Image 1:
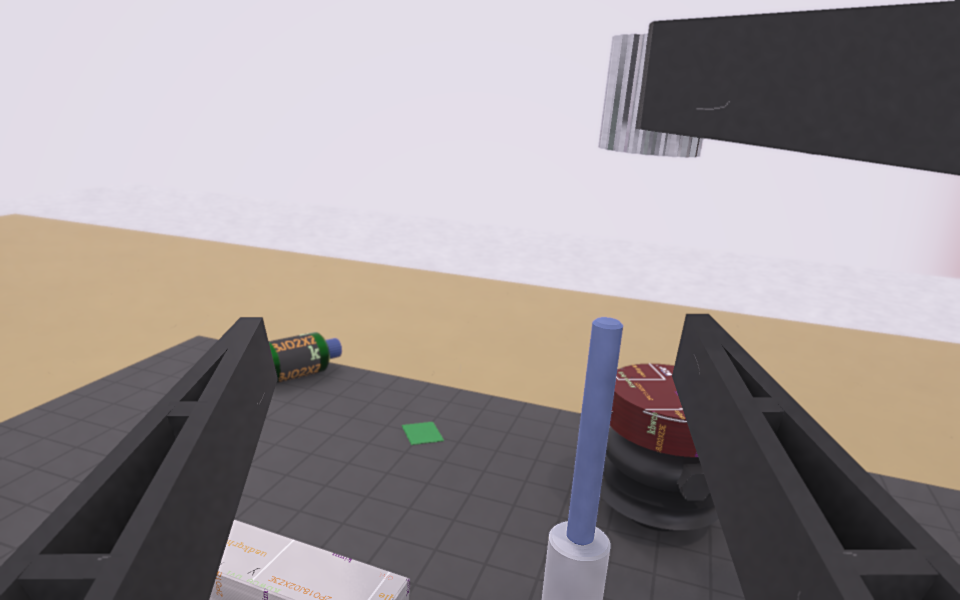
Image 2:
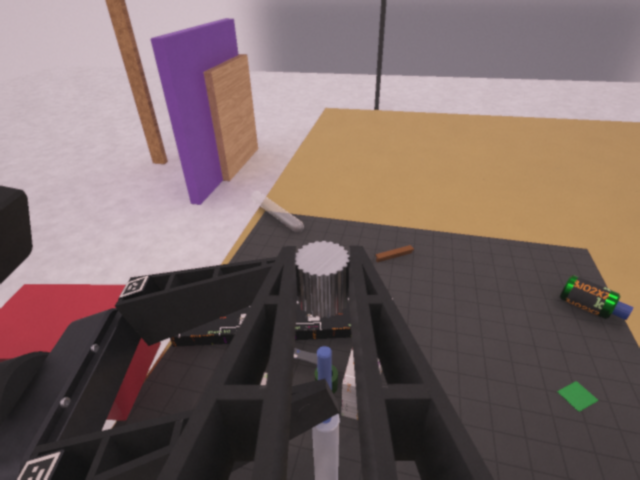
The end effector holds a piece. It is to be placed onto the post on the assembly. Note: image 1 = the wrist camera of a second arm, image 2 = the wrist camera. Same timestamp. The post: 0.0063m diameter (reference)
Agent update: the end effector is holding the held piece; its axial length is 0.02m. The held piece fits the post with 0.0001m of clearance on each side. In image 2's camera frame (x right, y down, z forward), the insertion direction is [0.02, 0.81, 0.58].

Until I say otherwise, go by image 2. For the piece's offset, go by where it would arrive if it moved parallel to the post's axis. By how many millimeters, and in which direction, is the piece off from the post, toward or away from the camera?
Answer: 3 mm toward the camera
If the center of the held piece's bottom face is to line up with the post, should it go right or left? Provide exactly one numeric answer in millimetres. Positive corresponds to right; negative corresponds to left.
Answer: 0
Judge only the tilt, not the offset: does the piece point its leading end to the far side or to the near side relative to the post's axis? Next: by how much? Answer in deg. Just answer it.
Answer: 1° to the far side
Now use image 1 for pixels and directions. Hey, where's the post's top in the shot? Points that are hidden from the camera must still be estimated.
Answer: (608, 321)
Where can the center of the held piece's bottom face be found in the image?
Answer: (648, 151)
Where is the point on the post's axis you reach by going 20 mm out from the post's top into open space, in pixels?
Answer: (620, 225)
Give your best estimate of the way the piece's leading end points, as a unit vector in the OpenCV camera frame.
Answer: [-0.07, 0.95, 0.32]
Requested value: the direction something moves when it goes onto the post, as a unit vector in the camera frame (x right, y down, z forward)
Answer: [-0.06, 0.95, 0.30]
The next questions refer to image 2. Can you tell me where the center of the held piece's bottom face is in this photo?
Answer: (323, 299)
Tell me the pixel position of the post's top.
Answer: (324, 351)
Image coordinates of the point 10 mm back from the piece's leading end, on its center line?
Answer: (322, 278)
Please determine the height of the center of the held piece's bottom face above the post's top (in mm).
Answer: 34
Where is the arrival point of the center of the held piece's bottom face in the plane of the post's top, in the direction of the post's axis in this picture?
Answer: (324, 357)
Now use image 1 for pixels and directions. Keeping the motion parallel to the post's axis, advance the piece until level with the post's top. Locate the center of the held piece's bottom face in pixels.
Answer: (624, 322)
